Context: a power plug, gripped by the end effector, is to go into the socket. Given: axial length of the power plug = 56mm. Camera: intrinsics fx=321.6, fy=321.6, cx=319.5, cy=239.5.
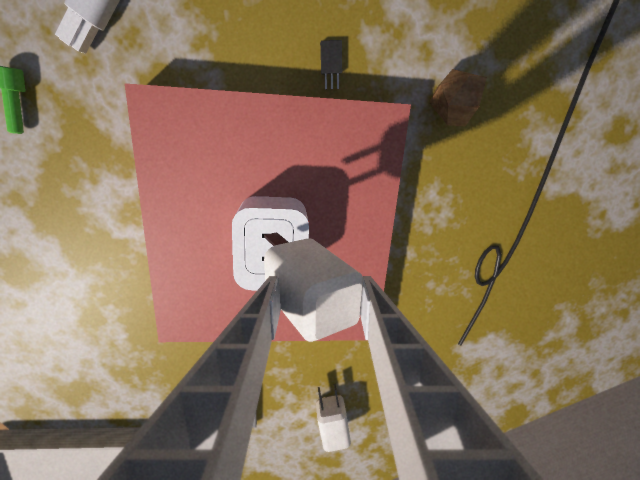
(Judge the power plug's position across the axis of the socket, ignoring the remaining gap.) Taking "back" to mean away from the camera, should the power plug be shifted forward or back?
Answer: back

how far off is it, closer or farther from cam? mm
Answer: closer, 6.3 mm

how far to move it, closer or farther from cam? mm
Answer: farther, 6.3 mm

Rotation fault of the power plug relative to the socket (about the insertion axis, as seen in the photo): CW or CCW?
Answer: CCW

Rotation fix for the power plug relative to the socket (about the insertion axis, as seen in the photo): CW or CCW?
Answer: CW

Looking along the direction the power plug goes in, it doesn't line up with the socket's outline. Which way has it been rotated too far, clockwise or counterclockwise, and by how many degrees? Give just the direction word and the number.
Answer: counterclockwise 3

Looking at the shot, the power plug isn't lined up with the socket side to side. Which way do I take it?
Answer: Left

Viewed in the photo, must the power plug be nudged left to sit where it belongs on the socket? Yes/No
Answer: Yes

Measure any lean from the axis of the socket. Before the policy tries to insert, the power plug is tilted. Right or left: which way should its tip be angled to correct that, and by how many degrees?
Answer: Right, 26 degrees

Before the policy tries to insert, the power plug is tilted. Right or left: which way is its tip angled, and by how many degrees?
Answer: Left, 26 degrees

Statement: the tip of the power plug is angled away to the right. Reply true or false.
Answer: false
